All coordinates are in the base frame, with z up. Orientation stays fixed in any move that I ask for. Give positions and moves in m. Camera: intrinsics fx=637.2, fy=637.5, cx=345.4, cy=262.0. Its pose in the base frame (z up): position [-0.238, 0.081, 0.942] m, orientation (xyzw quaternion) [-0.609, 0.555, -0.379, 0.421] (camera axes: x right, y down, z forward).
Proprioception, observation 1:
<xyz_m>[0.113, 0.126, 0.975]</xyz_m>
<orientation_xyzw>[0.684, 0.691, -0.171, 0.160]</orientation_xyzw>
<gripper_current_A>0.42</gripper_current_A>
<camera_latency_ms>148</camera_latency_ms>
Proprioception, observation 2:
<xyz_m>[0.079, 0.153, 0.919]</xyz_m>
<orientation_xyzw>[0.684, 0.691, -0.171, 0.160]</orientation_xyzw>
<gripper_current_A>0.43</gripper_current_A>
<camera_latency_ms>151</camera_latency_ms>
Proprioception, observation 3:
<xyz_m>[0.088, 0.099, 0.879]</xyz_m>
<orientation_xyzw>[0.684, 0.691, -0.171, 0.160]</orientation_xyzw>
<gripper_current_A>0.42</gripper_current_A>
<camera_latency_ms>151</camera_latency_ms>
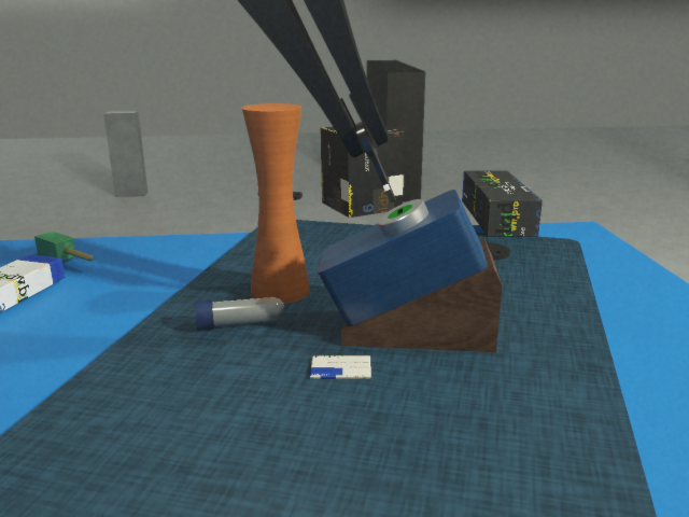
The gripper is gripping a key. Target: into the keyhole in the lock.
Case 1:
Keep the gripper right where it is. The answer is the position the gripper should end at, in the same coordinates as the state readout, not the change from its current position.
[0.088, 0.099, 0.879]
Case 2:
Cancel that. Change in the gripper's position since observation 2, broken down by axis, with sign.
[0.009, -0.054, -0.040]
